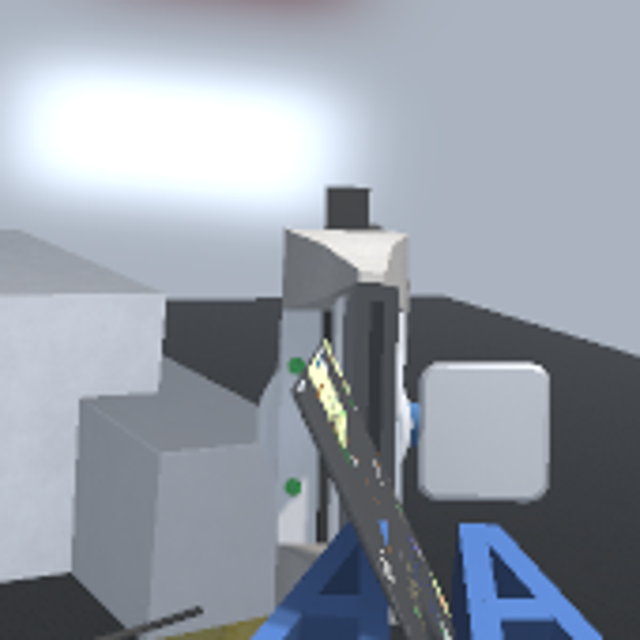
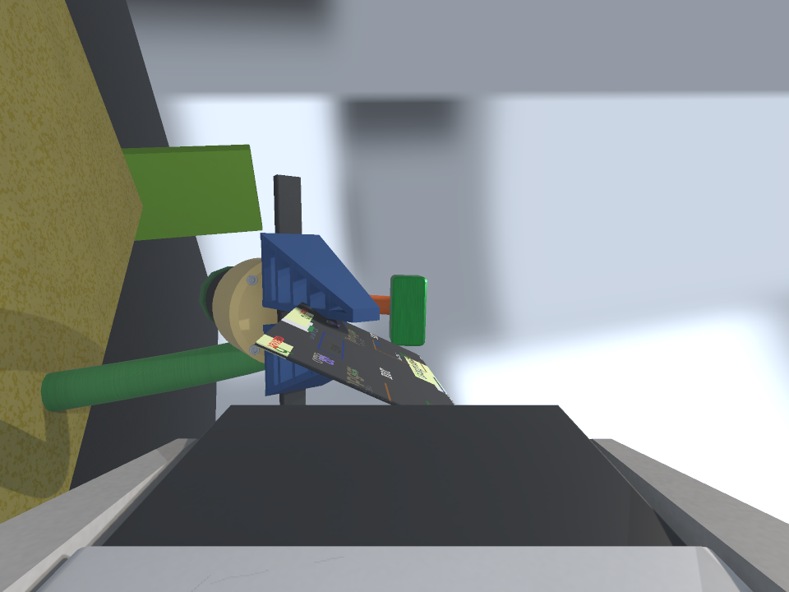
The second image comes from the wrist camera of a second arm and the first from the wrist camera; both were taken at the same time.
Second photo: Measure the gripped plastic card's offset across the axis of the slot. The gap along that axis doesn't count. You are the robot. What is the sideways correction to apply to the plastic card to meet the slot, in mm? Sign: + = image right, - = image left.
+5 mm
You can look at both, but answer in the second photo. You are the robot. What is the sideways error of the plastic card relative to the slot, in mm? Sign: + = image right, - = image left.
-5 mm
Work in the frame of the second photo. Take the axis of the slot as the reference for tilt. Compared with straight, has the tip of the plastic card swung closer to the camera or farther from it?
closer
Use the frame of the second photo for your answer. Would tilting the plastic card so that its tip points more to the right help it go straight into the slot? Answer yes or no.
no
